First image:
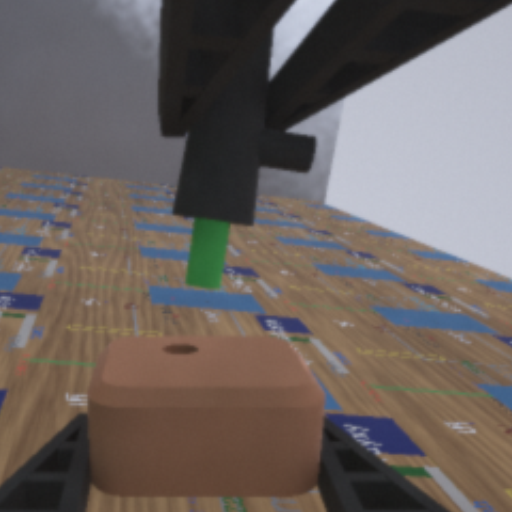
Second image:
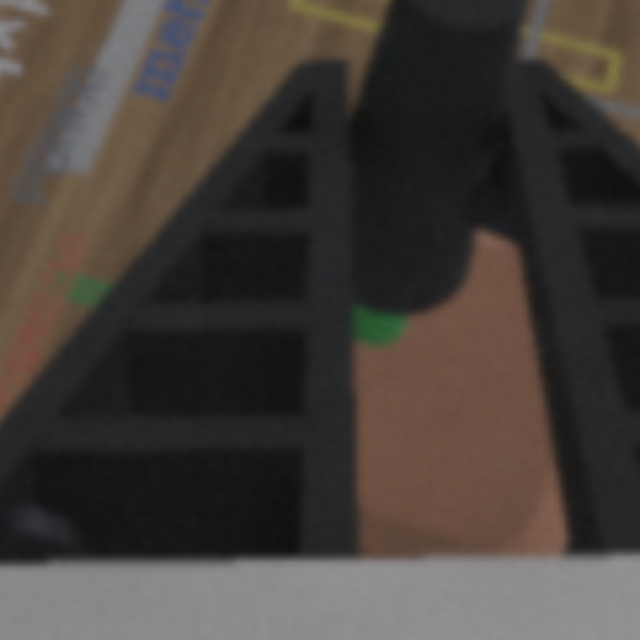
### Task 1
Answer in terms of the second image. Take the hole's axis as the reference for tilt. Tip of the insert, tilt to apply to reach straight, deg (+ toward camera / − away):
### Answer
-3.0°

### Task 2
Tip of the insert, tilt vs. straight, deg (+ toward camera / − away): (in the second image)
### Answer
3.0°

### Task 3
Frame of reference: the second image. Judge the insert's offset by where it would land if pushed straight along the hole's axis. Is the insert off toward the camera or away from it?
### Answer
toward

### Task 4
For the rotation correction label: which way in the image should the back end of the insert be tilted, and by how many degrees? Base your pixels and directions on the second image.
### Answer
Left, 9.8°

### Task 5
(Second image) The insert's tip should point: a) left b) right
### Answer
b

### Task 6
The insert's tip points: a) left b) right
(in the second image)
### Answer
a
